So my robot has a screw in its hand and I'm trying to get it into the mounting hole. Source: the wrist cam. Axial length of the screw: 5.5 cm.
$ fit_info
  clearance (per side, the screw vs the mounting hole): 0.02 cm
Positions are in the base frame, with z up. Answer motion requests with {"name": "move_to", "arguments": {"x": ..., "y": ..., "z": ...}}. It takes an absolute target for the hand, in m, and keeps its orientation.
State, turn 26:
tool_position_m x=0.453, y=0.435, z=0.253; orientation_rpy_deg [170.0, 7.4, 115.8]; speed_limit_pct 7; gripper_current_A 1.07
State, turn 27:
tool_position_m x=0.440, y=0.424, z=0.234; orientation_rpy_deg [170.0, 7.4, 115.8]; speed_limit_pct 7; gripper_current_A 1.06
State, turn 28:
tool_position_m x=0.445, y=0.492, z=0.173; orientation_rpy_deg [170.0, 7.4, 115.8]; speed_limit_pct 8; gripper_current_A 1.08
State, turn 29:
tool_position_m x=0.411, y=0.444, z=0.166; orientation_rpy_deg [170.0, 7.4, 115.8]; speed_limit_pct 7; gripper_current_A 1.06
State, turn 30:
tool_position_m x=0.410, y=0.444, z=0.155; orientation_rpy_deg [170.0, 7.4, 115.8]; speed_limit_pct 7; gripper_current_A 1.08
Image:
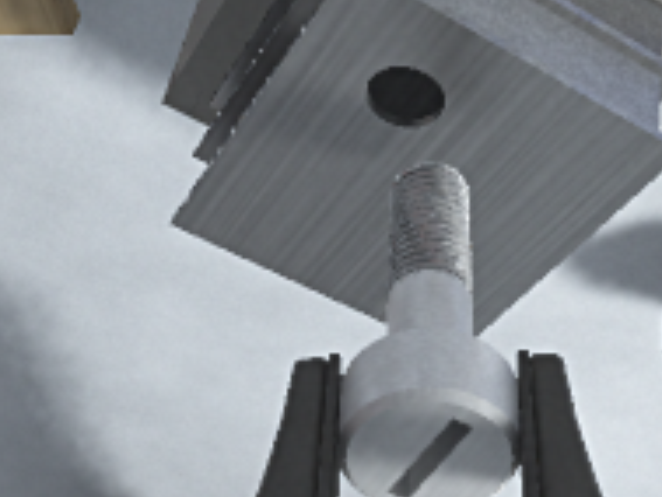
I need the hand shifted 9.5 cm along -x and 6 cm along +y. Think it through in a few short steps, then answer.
Now at x=0.410, y=0.444, z=0.155
Move by x=-0.095, y=0.060, z=0.000
x: 0.410 - 0.095 = 0.315
y: 0.444 + 0.060 = 0.504
z: 0.155 + 0.000 = 0.155
Answer: {"name": "move_to", "arguments": {"x": 0.315, "y": 0.504, "z": 0.155}}
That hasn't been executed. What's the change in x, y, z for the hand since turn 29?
x=-0.001, y=0.000, z=-0.011
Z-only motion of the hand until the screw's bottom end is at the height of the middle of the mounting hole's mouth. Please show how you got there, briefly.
Now at x=0.410, y=0.444, z=0.155
Move by x=0.000, y=0.000, z=-0.012
x: 0.410 + 0.000 = 0.410
y: 0.444 + 0.000 = 0.444
z: 0.155 - 0.012 = 0.143
Answer: {"name": "move_to", "arguments": {"x": 0.410, "y": 0.444, "z": 0.143}}
